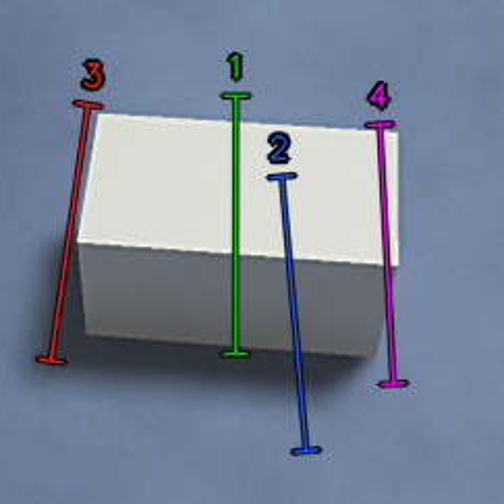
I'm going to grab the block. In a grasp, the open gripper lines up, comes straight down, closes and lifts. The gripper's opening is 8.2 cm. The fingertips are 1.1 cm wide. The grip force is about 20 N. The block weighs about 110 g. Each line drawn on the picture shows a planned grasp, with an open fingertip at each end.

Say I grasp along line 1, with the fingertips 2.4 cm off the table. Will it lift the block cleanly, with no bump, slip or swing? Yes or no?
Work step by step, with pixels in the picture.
Open fingertips: [235, 353] and [235, 95]
Way in: clear.
The fingers overlap it by 1.5 cm from their tips.
Width at the pads: 4.0 cm
Once gripped, the pads press on it head-on.
Weight: about 110 g
Center of mass: [237, 235], 0.2 cm horizontally from the middle of where it's gripped
The pads can hold that.
Answer: Yes
